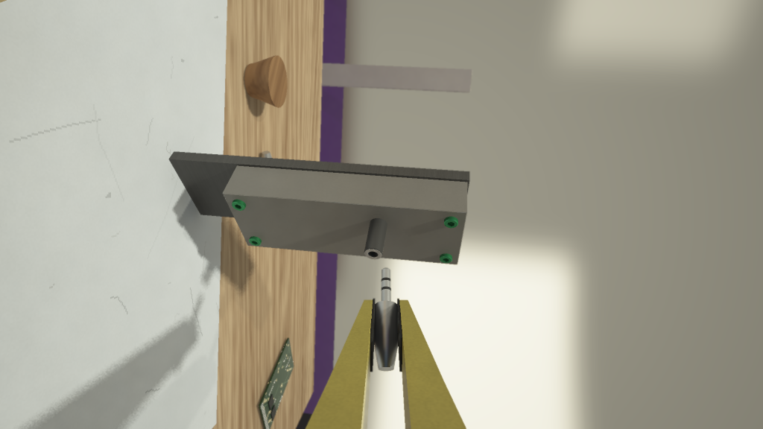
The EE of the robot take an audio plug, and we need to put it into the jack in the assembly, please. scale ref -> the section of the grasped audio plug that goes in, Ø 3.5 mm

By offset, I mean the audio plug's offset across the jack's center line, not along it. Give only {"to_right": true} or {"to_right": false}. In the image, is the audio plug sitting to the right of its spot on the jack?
{"to_right": true}
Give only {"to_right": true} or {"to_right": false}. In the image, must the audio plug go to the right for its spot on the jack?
{"to_right": false}
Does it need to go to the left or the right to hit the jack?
left
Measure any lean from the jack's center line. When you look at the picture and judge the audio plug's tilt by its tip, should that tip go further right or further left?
The tip should go further right.
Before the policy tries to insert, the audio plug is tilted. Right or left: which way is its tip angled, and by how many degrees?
Left, 7.9 degrees
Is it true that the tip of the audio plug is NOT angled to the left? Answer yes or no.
no
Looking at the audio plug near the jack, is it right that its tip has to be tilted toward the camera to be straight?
No
